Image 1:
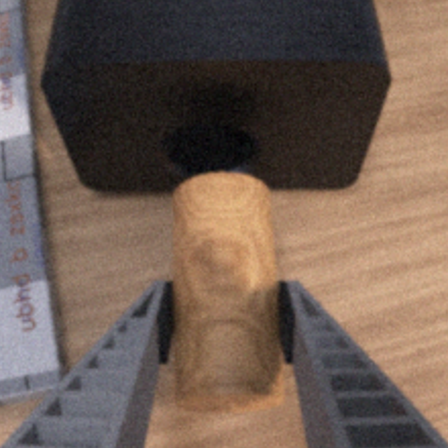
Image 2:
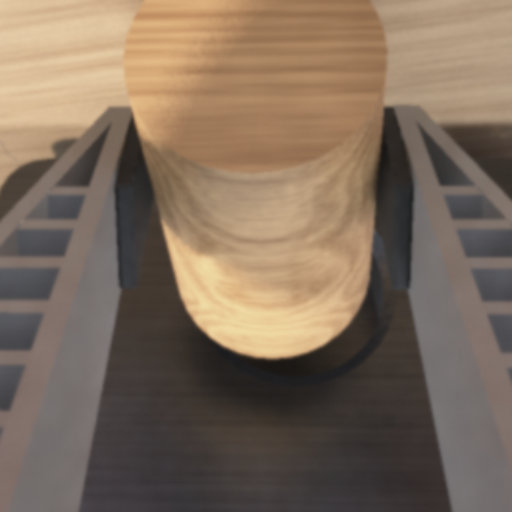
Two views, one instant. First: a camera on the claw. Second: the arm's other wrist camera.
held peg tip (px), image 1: (221, 197)
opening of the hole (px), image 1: (209, 154)
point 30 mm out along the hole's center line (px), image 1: (208, 242)
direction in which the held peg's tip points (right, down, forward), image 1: [-0.02, -0.93, 0.37]
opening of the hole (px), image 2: (294, 285)
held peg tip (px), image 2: (272, 264)
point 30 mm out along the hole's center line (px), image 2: (298, 206)
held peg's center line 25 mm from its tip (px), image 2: (266, 191)
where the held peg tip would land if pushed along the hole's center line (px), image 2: (272, 306)
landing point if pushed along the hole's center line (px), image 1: (220, 147)
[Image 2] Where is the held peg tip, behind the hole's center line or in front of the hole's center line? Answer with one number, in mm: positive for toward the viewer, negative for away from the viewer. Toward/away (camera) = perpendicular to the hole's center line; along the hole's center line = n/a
+3.6
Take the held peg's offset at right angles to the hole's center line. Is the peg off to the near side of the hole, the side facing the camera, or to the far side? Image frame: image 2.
near
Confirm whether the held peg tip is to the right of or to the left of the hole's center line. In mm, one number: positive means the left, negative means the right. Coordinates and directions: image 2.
+3.4
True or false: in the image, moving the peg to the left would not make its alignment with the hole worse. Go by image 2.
False
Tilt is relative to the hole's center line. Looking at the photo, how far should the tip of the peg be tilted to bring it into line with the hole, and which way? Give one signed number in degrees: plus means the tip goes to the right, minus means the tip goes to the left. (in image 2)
-2.1°
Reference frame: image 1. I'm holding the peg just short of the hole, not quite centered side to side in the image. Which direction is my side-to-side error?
Rightward.
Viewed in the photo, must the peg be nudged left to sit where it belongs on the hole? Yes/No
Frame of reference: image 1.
Yes
